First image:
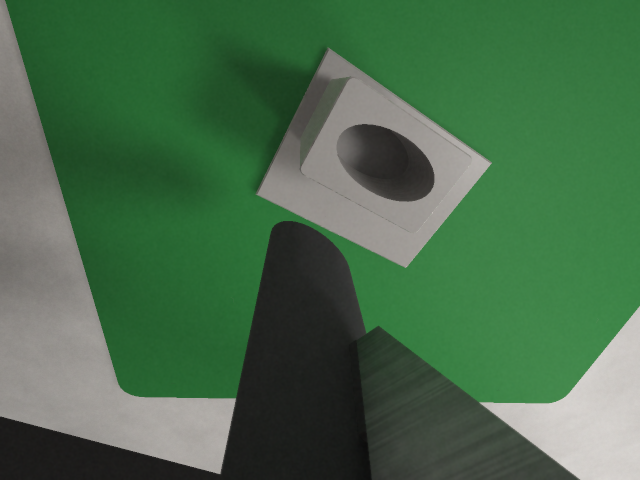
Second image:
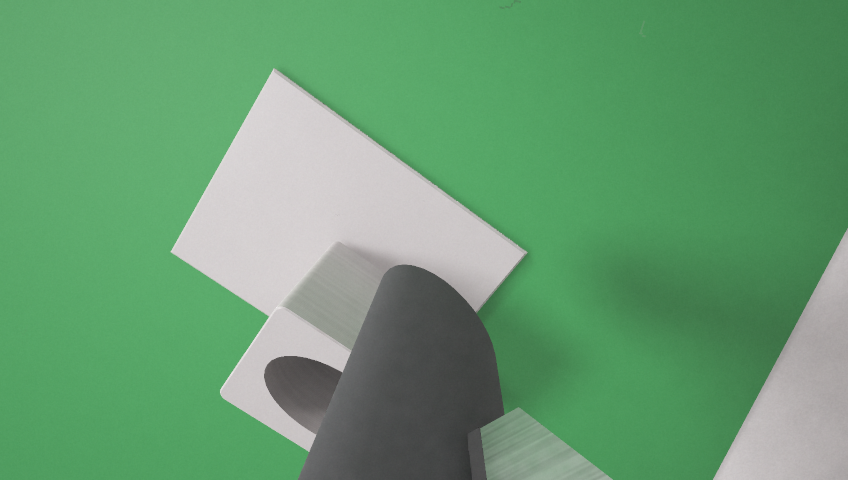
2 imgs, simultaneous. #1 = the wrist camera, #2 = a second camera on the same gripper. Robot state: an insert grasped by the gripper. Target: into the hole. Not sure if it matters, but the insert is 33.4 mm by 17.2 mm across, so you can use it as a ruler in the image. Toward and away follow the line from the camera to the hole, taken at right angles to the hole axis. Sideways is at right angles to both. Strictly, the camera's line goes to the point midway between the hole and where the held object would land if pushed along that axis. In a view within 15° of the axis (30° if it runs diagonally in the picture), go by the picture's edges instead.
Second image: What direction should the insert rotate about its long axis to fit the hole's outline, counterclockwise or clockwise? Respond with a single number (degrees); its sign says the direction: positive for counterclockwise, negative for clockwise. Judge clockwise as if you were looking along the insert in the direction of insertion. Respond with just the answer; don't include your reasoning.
18
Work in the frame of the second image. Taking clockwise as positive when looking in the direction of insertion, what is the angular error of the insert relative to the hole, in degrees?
18°
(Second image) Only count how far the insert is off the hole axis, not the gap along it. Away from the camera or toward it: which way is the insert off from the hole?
toward
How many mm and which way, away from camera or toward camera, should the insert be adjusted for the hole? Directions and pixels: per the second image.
31.3 mm away from the camera.
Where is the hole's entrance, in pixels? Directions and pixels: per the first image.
[387, 165]
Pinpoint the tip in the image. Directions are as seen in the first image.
[312, 258]
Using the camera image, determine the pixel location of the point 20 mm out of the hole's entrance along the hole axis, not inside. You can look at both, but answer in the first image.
[408, 185]
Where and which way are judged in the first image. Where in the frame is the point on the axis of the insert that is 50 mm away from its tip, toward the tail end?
[322, 414]
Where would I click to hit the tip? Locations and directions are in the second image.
[439, 331]
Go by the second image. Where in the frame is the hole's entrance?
[329, 404]
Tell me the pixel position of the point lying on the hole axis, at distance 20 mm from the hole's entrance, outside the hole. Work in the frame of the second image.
[304, 464]
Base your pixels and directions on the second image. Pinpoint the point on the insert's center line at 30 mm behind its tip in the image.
[431, 426]
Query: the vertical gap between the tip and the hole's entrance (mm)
8.9 mm
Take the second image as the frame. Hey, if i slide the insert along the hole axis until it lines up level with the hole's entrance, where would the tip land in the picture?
[440, 313]
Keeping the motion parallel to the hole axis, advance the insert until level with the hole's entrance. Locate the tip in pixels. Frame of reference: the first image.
[311, 245]
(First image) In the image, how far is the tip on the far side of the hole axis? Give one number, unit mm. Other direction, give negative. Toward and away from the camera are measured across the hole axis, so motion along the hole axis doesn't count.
17.2
